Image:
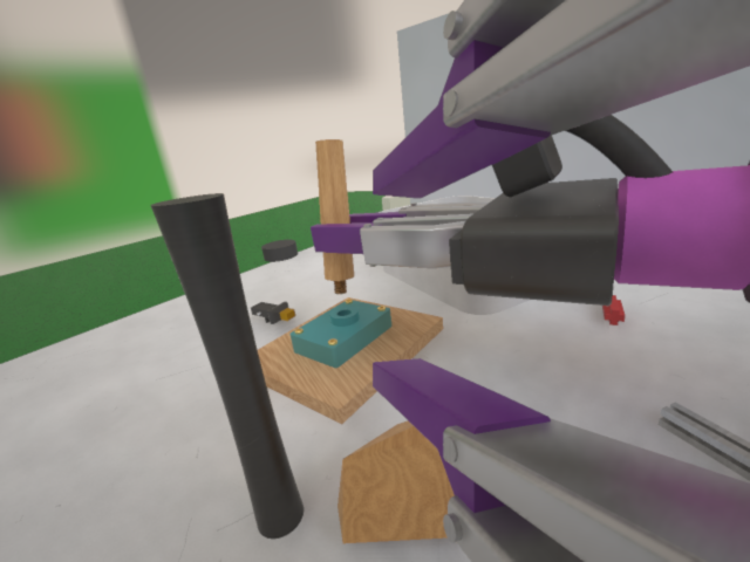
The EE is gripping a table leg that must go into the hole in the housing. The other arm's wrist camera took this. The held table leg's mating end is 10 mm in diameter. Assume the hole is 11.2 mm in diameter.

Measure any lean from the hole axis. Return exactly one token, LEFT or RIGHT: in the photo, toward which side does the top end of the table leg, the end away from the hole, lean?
RIGHT

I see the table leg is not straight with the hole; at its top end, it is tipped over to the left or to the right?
It is tipped to the right.

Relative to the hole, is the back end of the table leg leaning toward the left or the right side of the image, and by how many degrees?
Toward the right side, 5 degrees

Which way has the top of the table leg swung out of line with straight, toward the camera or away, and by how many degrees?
Away from the camera, 6°

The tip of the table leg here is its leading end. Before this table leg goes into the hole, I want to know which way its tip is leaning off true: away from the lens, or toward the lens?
Toward the lens

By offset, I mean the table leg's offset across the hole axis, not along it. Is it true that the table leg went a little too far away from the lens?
Yes

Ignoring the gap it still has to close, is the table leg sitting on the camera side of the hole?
No

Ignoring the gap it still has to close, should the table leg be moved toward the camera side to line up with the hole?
Yes
